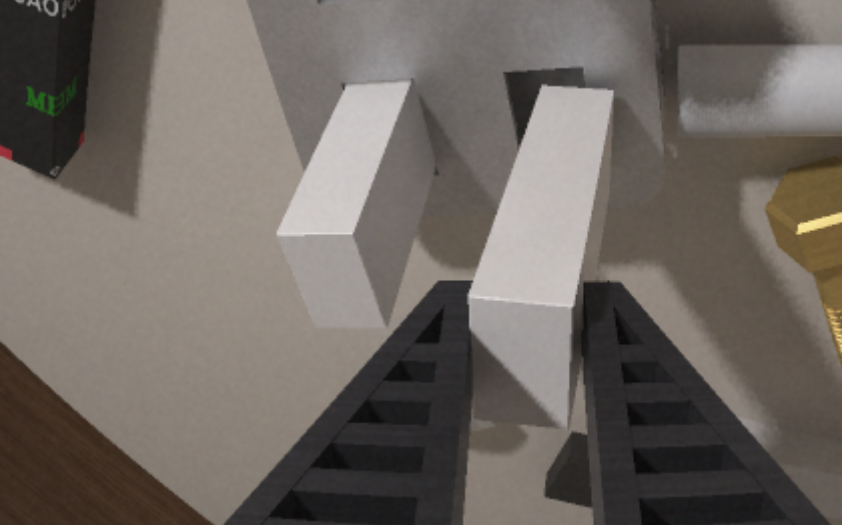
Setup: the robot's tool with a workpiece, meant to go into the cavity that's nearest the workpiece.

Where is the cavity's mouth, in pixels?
(551, 121)

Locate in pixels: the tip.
(576, 140)

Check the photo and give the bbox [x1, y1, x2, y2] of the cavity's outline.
[503, 66, 597, 171]

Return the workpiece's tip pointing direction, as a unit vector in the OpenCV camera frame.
[0.15, -0.38, 0.91]

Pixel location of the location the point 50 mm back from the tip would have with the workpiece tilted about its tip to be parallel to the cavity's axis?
(546, 381)

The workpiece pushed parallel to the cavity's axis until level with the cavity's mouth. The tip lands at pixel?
(577, 129)

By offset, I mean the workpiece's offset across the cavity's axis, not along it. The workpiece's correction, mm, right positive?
-4.4 mm

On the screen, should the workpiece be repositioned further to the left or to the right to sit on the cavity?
It should be repositioned further to the left.

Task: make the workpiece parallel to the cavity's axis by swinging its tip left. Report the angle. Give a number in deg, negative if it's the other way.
3.4

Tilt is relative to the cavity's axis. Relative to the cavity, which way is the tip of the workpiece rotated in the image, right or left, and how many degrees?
Right, 3.4 degrees

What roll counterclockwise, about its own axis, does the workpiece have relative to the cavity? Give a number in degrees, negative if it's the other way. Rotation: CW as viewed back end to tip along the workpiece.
-7.7

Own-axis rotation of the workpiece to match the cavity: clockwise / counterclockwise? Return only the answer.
Counterclockwise

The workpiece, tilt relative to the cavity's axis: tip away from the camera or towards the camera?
Away

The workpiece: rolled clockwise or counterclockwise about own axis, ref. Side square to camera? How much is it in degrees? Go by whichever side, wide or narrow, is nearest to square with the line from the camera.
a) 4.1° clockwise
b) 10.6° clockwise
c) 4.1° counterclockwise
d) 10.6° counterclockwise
d

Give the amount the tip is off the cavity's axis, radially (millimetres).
4.5 mm
